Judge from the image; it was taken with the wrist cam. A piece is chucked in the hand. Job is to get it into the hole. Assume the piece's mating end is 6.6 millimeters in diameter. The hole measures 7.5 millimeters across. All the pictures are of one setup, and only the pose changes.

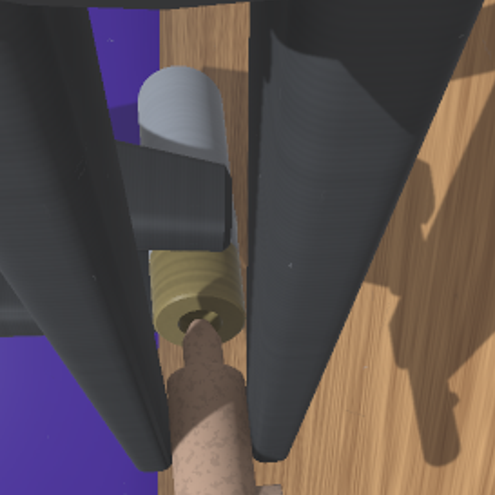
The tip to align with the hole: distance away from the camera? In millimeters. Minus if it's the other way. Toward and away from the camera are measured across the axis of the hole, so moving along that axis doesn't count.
0.0
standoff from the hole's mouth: 0.1 mm

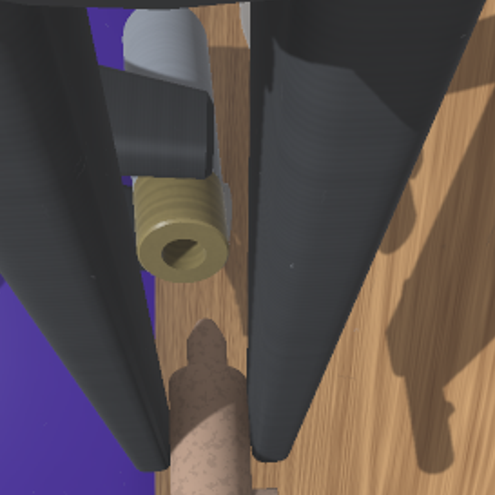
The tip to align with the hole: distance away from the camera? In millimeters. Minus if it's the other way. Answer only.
-2.1
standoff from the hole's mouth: 12.0 mm

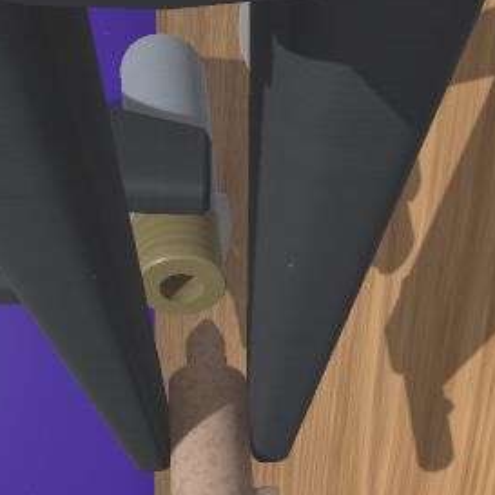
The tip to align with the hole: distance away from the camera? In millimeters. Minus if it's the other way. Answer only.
-0.6
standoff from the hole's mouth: 6.7 mm

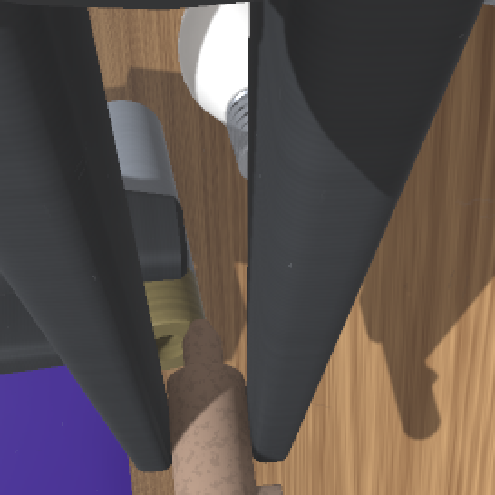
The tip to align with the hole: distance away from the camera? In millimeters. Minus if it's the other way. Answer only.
5.7
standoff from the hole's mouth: 0.3 mm

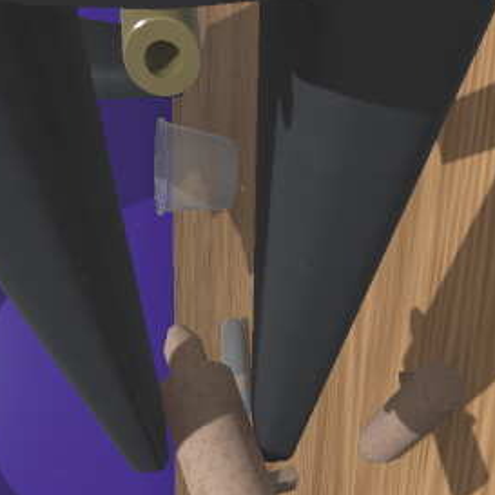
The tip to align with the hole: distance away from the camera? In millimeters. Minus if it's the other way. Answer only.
1.1
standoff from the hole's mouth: 63.0 mm

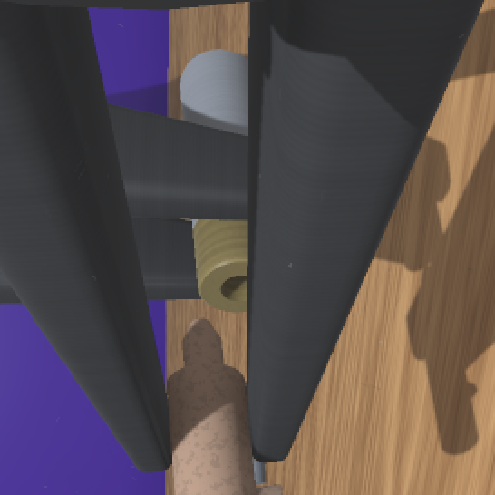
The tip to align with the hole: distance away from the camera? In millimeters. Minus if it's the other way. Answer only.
7.5
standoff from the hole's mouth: 11.3 mm

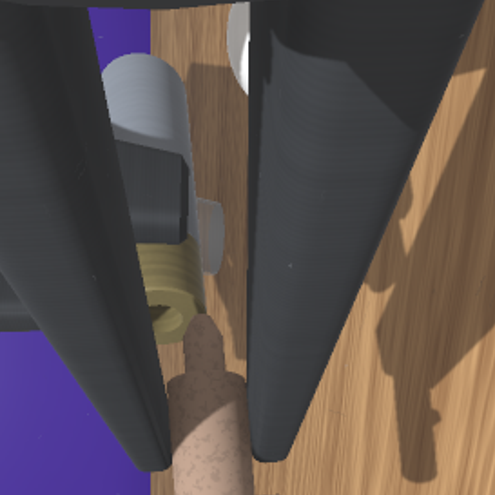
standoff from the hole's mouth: 0.4 mm

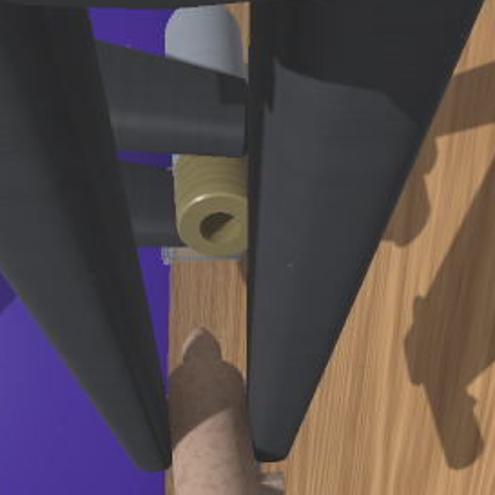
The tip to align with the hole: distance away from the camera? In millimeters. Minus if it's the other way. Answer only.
0.7
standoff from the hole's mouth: 22.4 mm
